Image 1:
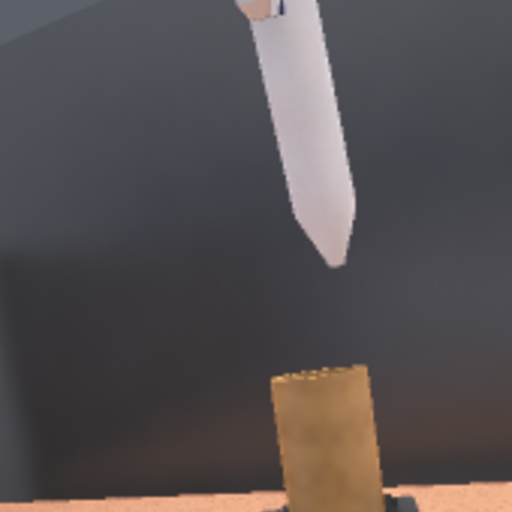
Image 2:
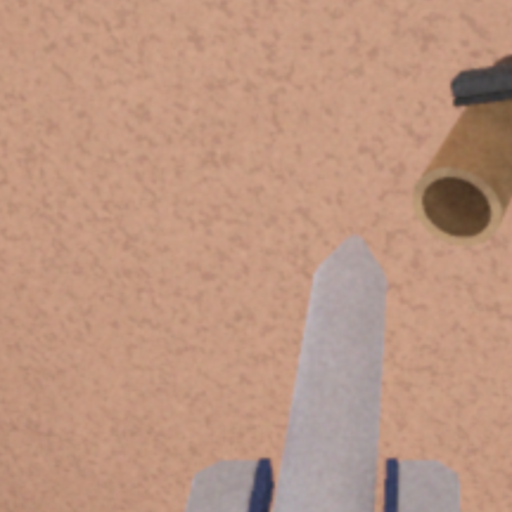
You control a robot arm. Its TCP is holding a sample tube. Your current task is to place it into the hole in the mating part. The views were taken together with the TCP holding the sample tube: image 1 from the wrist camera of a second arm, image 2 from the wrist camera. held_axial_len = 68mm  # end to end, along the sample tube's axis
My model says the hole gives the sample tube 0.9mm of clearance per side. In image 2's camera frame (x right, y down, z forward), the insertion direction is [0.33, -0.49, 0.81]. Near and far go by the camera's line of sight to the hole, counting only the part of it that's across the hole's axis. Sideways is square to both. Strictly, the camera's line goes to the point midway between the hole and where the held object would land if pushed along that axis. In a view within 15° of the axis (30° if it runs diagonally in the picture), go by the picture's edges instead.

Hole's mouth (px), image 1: (318, 373)
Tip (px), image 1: (336, 264)
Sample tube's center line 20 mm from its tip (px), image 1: (312, 149)
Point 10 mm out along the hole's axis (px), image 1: (310, 313)
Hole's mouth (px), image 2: (456, 207)
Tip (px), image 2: (355, 241)
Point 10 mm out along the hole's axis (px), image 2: (438, 241)
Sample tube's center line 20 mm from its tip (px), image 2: (344, 334)
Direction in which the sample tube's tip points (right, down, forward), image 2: [0.00, -0.52, 0.85]
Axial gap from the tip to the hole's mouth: 18 mm
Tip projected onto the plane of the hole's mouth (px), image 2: (396, 180)
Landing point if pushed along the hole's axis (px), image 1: (350, 365)
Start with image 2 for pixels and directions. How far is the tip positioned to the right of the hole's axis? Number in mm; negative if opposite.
-11
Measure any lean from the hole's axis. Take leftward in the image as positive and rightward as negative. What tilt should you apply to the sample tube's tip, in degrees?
-18°
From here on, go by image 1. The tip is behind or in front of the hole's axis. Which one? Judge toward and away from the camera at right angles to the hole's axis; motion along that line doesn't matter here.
Behind
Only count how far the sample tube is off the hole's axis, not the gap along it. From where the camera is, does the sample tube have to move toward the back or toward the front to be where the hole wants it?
front
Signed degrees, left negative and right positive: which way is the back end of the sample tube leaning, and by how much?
-5°
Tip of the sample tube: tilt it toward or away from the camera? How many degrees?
Toward, 19°
